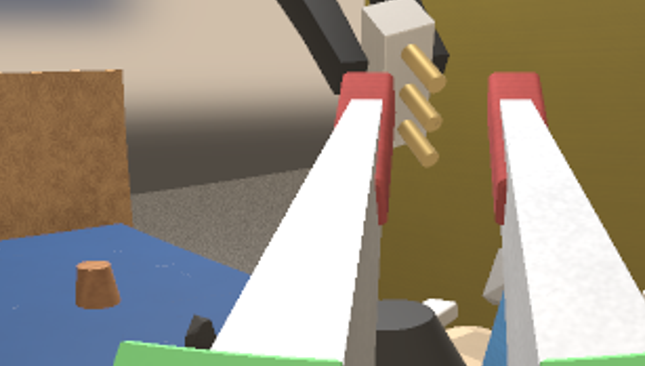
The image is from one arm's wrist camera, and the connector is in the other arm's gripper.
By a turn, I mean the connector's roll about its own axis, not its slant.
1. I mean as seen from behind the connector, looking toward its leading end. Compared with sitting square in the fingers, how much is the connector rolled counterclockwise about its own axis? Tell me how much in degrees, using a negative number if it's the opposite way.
-9.5

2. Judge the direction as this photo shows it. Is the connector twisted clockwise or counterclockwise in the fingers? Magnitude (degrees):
counterclockwise, 9.5°

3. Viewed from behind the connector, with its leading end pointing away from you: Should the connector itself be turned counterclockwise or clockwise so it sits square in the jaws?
counterclockwise

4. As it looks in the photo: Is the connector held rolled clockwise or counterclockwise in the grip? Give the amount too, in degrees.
counterclockwise, 9.5°
